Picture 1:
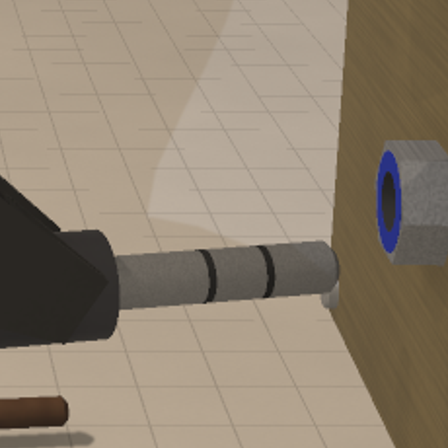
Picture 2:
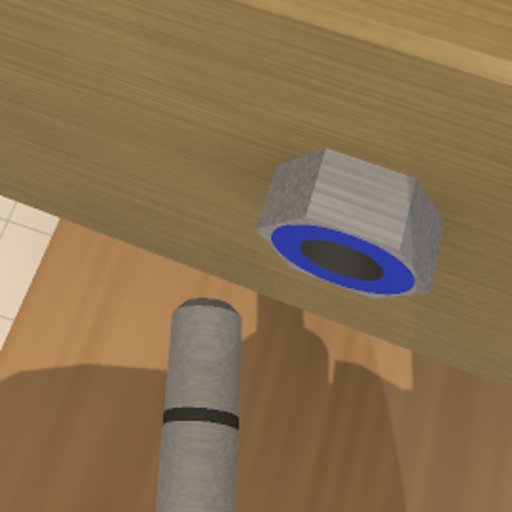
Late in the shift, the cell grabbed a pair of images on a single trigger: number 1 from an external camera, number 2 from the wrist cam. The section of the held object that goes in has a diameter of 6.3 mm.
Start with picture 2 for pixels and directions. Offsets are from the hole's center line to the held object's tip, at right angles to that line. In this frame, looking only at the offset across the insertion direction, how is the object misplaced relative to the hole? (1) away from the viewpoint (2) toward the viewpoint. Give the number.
1
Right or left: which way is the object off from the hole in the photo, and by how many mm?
Left, 9.6 mm
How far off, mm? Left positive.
9.6 mm
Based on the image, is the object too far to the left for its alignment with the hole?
Yes
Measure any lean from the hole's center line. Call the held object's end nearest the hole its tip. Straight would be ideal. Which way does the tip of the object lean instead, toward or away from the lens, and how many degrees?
Away from the lens, 2°
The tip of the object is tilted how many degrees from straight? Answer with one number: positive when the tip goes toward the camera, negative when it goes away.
-2°
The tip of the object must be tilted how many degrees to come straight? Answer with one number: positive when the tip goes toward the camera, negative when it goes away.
+2°
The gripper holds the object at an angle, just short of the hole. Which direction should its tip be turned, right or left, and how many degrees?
Right, 16 degrees
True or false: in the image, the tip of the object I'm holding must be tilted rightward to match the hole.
True
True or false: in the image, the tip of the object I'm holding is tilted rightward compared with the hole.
False
